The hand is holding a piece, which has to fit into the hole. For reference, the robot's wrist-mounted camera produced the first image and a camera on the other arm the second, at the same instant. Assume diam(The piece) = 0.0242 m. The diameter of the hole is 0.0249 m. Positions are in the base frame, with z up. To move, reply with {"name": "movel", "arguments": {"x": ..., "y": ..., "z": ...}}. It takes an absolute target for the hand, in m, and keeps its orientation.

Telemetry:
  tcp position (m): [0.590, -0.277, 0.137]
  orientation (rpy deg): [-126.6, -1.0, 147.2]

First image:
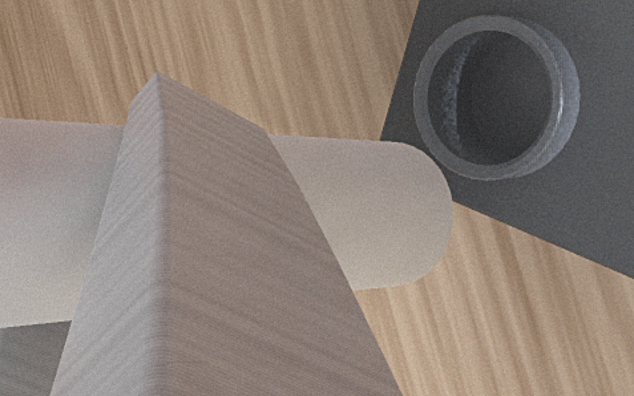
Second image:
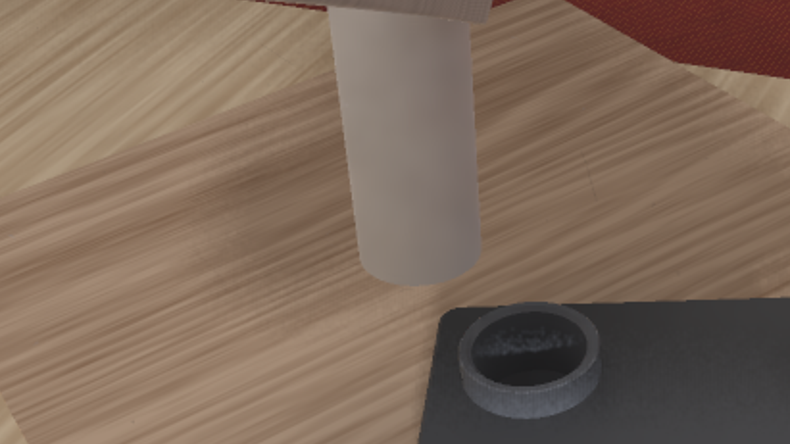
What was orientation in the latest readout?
[-126.6, -1.0, 147.2]
